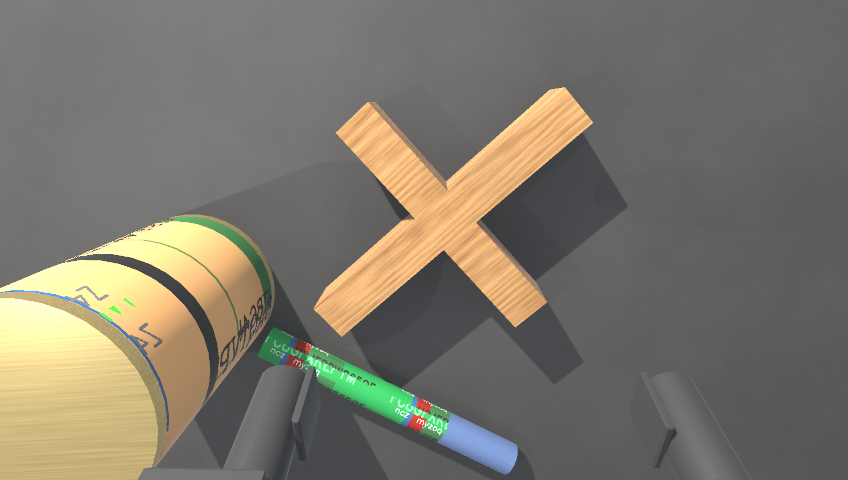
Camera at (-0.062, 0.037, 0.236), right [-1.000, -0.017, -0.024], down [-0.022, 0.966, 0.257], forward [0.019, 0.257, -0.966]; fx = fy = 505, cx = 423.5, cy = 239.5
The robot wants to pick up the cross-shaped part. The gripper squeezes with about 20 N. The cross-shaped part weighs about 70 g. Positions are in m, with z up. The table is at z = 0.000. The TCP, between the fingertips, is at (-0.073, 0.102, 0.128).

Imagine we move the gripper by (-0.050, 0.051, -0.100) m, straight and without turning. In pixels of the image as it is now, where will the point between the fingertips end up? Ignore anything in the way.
(564, 372)

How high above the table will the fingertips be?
0.028 m

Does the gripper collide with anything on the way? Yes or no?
No

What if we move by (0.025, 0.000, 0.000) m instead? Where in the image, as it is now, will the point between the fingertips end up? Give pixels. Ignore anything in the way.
(368, 385)

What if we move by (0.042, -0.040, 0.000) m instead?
(293, 222)

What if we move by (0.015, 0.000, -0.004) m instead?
(412, 378)

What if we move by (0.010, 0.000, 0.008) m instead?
(432, 406)

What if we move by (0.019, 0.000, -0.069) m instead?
(410, 286)

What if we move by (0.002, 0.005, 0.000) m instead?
(463, 406)

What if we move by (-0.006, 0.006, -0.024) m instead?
(489, 360)
